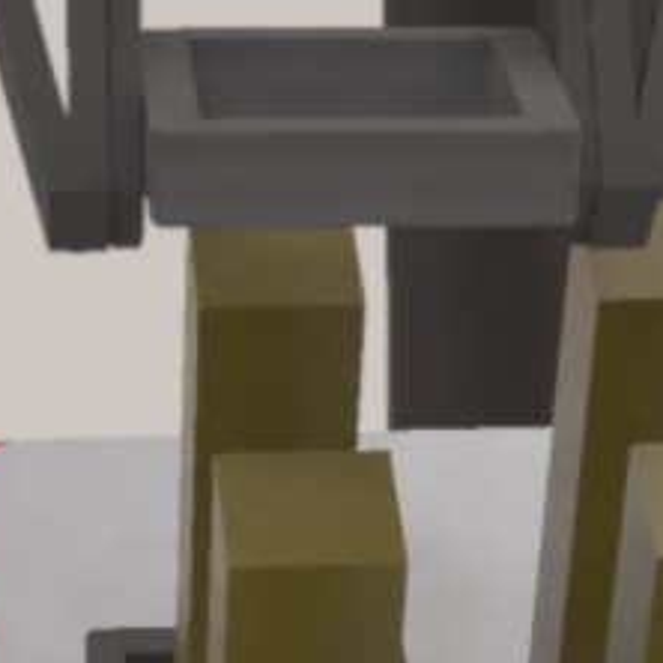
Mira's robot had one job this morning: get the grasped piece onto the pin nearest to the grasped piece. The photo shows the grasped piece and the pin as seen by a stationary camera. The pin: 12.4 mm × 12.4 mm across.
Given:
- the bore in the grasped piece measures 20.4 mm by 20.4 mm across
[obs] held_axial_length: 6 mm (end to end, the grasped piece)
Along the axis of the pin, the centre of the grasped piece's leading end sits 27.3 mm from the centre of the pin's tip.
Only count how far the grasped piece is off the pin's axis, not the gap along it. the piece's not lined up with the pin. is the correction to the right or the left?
to the left

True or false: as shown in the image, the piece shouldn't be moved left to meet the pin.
False

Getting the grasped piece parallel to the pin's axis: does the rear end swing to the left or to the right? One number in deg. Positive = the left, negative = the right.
-2

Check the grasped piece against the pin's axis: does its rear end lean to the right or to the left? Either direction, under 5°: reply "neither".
neither

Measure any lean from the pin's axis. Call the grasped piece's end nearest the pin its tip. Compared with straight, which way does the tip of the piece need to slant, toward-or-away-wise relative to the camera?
Away from the camera

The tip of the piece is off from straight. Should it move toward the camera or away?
away

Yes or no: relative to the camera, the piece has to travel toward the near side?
Yes

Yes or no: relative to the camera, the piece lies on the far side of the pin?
Yes
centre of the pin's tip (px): (310, 507)
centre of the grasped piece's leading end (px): (349, 170)
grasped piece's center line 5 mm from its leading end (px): (350, 95)
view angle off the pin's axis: 51°
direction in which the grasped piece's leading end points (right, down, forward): [-0.01, 0.92, 0.39]
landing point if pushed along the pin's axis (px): (330, 496)
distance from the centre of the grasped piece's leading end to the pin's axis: 1.9 mm
